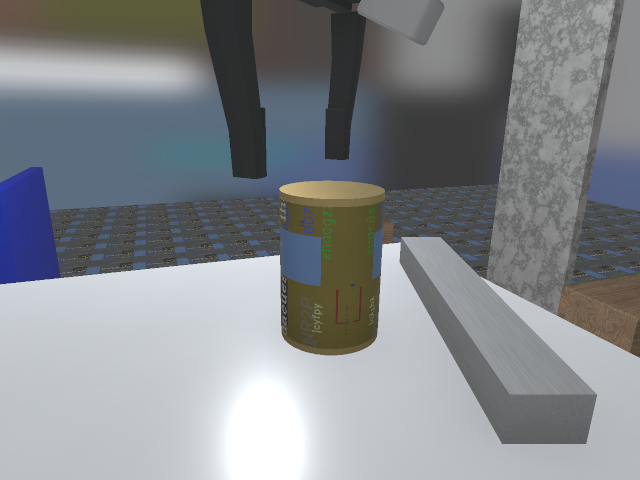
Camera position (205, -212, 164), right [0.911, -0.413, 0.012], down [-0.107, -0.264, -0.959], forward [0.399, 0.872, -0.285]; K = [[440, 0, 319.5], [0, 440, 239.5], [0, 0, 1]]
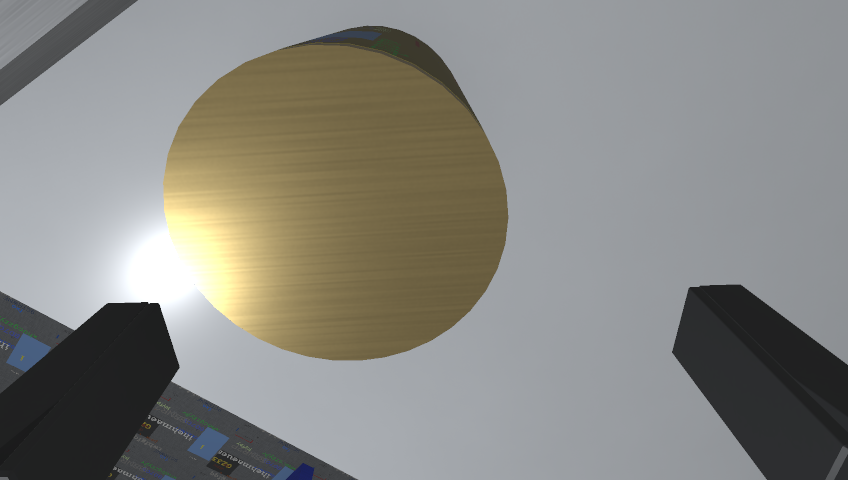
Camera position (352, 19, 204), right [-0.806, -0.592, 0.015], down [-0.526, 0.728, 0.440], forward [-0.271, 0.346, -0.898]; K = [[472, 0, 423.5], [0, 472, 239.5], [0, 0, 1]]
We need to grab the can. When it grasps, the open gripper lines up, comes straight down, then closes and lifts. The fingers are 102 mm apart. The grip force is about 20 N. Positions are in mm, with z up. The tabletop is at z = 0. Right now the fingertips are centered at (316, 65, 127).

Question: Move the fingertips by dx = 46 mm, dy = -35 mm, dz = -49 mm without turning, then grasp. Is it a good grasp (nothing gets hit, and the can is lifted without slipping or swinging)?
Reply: No

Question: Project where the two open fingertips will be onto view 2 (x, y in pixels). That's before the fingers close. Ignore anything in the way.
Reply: (144, 27) and (564, 15)
